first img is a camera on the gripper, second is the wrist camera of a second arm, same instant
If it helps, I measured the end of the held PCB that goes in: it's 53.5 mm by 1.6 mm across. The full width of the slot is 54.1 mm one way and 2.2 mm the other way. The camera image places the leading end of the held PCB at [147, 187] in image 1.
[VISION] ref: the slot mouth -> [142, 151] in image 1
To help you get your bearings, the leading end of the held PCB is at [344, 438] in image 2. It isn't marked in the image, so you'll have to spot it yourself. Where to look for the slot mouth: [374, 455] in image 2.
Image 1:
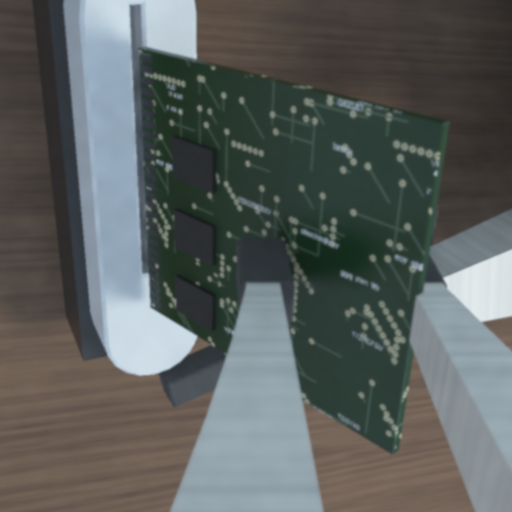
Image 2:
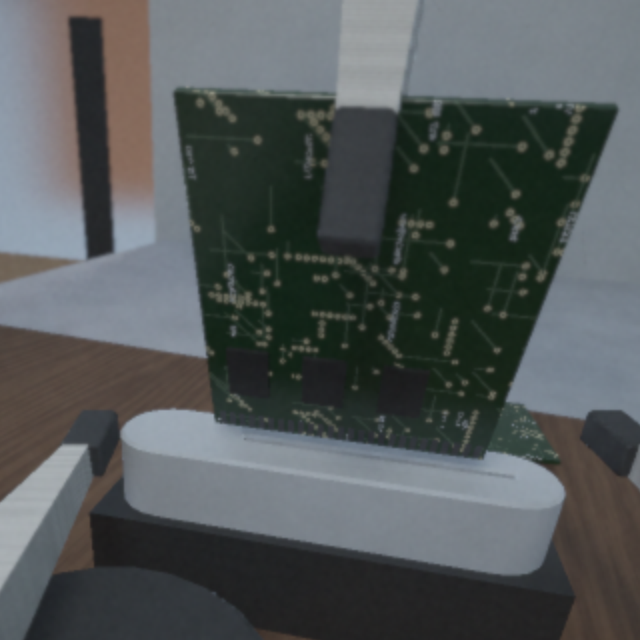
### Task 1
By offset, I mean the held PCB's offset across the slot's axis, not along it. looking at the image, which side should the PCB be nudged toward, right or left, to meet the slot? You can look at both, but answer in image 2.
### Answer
right
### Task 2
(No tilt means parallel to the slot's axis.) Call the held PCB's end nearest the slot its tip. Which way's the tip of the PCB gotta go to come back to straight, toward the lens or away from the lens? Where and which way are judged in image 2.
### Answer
Toward
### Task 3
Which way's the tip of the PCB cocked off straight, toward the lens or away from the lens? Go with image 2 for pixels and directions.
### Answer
Away
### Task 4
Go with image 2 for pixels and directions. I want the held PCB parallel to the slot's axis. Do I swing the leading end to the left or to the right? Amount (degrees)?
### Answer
0°
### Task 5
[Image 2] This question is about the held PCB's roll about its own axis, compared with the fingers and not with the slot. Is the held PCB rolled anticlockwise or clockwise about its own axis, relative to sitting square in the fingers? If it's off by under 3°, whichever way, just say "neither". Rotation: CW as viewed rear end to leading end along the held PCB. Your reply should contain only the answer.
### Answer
neither
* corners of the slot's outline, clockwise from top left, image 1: [130, 6], [142, 5], [152, 273], [142, 274]
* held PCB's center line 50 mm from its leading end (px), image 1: [352, 278]
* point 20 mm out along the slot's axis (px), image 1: [174, 187]
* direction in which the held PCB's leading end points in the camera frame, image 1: [-0.67, -0.35, 0.65]
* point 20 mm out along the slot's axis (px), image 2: [389, 360]
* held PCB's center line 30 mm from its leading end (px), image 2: [358, 313]
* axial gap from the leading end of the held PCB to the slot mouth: 2.7 mm
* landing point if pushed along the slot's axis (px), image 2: [342, 450]
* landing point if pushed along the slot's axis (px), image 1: [143, 182]
